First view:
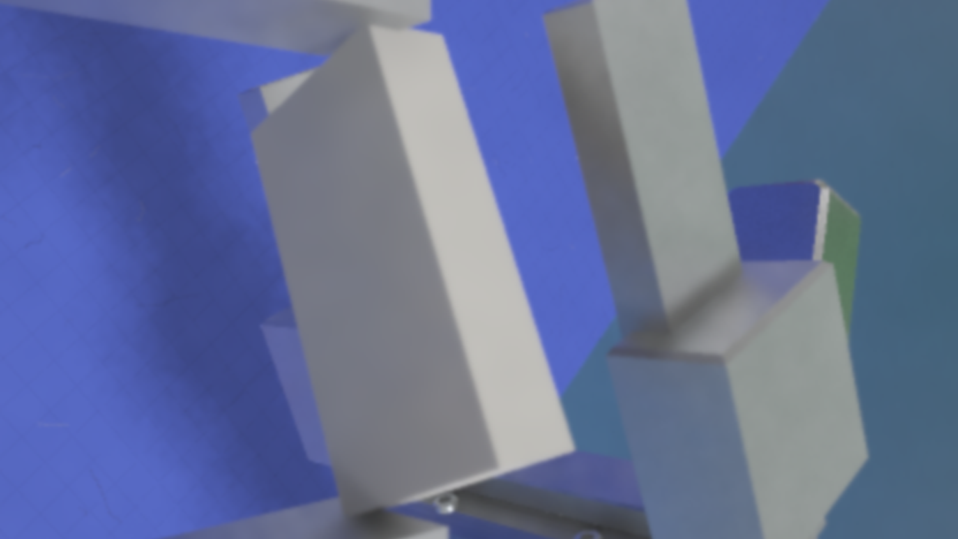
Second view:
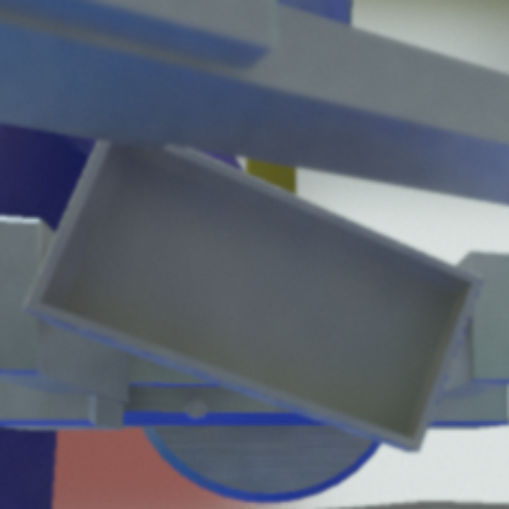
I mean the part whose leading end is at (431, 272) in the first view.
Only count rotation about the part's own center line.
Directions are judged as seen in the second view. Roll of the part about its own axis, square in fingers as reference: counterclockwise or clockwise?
clockwise
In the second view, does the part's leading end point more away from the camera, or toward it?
toward
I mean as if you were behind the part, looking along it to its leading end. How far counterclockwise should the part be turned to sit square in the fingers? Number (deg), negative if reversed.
-21
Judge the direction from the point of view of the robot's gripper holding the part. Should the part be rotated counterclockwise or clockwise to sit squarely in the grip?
clockwise
